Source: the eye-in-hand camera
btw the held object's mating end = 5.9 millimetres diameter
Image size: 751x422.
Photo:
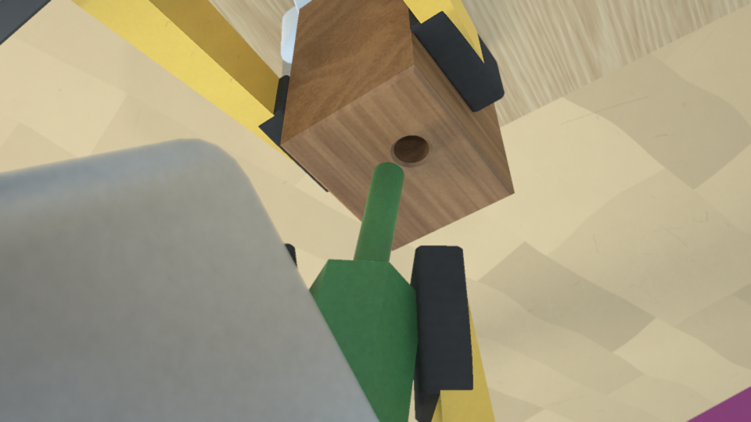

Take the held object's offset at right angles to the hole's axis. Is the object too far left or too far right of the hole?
left

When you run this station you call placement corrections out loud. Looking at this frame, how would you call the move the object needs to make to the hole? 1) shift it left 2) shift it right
2

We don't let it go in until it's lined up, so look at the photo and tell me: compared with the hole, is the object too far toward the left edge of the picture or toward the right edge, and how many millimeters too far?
Toward the left edge, 4.4 mm

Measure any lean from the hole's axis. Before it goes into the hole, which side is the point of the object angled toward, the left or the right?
It's angled toward the right.

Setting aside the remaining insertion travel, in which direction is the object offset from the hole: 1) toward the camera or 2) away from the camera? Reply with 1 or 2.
2

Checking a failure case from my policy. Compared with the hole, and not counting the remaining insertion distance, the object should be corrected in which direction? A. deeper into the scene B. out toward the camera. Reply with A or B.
B

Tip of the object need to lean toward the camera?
Yes

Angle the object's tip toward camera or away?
toward

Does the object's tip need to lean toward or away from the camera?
It needs to lean toward the camera.
